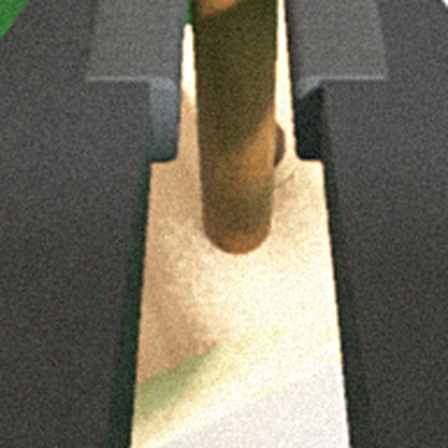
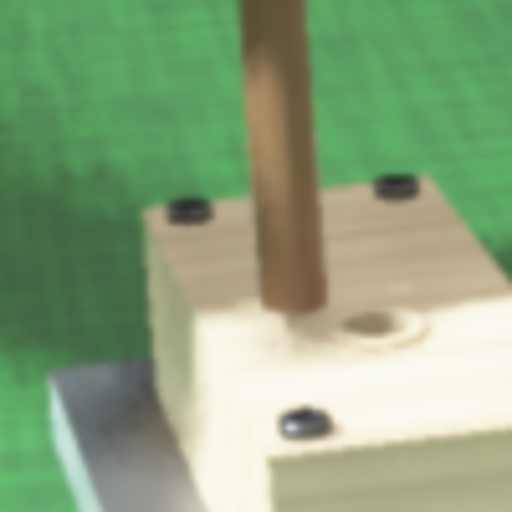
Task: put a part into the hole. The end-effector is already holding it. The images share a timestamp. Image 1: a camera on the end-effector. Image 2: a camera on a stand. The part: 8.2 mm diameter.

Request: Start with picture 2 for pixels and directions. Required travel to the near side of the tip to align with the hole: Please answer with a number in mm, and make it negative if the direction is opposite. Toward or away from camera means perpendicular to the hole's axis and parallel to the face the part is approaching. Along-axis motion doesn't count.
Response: +4.3

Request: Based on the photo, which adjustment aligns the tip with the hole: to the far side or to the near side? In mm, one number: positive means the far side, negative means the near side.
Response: -4.3

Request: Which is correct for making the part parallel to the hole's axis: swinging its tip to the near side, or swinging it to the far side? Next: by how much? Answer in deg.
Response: 0°

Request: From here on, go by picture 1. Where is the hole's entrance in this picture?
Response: [253, 142]

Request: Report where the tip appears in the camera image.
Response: [237, 219]

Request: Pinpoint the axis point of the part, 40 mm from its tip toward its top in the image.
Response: [235, 42]

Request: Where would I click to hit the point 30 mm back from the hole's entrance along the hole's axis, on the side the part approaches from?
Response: [254, 13]

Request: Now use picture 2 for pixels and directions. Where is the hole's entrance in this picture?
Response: [376, 324]

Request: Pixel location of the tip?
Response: [294, 303]

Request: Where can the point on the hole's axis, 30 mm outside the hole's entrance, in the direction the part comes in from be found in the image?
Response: [359, 83]

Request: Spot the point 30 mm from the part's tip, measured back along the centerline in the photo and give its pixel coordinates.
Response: [276, 64]

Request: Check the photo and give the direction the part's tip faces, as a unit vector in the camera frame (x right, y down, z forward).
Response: [0.09, 0.98, 0.16]

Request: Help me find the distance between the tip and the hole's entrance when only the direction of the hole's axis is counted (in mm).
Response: 1.6 mm

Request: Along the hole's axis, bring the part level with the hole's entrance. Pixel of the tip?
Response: [295, 316]

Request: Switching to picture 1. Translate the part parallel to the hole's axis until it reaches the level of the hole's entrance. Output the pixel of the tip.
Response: [237, 225]

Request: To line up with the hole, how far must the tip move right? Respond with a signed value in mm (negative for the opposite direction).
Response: +2.0
